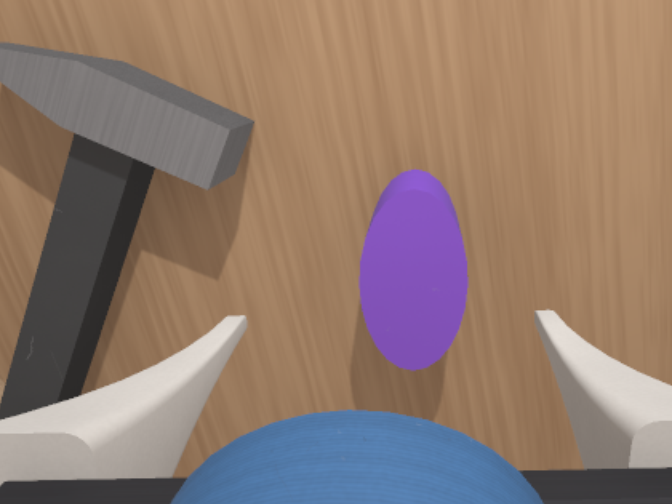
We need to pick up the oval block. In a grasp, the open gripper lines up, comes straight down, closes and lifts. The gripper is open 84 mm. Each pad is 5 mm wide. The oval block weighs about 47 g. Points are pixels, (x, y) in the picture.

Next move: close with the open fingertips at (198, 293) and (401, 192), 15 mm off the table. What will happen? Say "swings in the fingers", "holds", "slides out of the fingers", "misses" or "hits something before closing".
hits something before closing
